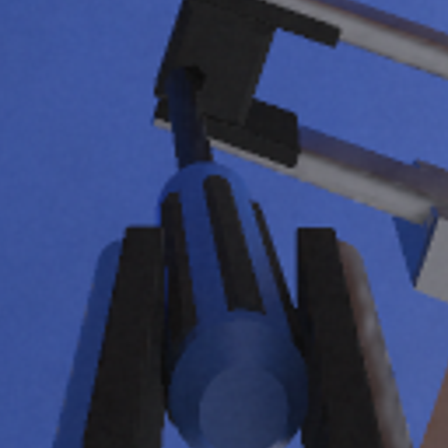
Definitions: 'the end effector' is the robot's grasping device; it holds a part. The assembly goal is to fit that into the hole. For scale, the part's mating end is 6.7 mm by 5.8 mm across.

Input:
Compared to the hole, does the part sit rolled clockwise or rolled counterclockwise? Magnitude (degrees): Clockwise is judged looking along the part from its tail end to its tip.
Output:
Can't tell exactly from this view: probably between 11 deg clockwise and 18 deg counterclockwise. I'd look again from closer, or from another side.

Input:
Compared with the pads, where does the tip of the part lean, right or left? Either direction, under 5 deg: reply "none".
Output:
Left

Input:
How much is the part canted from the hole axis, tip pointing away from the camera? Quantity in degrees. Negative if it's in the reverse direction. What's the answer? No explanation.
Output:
3

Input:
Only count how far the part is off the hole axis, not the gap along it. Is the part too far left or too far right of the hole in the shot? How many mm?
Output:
Left, 2.9 mm
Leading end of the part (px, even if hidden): (179, 79)
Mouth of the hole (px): (191, 78)
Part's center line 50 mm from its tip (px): (196, 167)
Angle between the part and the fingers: 7 deg
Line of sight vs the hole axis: 20 deg
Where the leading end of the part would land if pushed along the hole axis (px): (180, 75)
